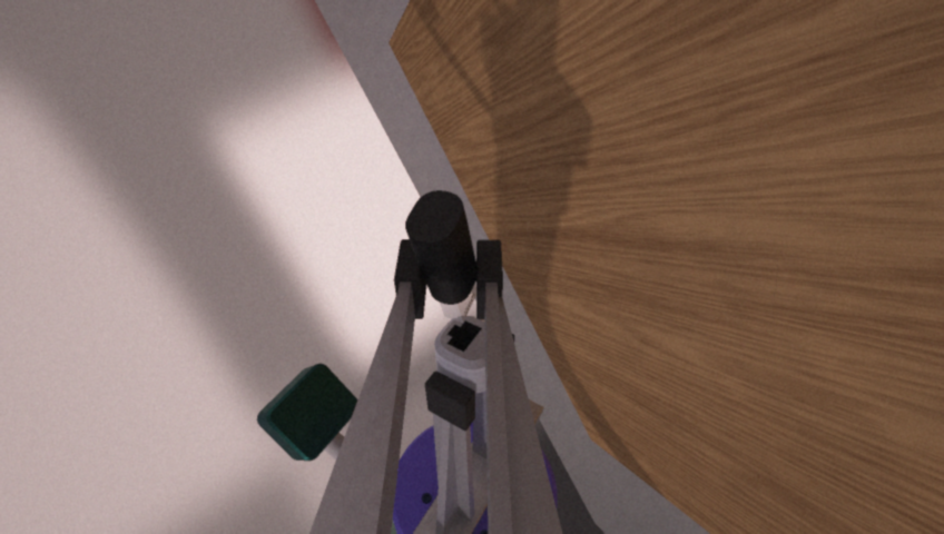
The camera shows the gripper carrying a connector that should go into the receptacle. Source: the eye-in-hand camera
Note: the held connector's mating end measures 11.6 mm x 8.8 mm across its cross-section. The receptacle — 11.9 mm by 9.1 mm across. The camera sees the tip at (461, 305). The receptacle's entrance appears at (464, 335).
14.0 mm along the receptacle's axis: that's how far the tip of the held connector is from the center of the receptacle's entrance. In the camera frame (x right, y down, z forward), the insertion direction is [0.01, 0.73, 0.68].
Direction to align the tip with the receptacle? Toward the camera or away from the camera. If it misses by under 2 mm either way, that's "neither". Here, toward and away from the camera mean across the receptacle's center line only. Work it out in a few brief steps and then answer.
Tip at (461, 305), receptacle at (464, 335)
Gap along the axis ≈ 14.0 mm
Pushed straight in, it lands at (462, 332)
Its miss has a component of 3.4 px away from the camera
Scale that way ≈ 2.28 px/mm
Offset = 3.4 / 2.28 = 1.5 mm
=> neither
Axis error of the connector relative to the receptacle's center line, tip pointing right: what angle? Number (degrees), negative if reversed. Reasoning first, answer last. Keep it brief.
Tip at (461, 305)
30 mm back along its center line: (445, 253)
If it were straight, that would be at (458, 233)
The difference has a component of 13.3 px left
At about 3.59 px/mm, that's 13.3 / 3.59 = 3.7 mm
Its tail end leans asin(3.7 / 30) = 7° that way, so its tip points right
=> 7
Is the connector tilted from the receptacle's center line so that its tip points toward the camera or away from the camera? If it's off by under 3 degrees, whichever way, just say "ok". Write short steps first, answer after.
If it were straight, the connector would be seen about 43° from end-on
It's seen about 30° from end-on
Its tail end leans 43 - 30 = 13° toward the camera, so its tip points away from the camera
=> away
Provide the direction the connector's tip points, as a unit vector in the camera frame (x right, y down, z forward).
[0.13, 0.54, 0.83]
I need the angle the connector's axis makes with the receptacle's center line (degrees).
15 degrees
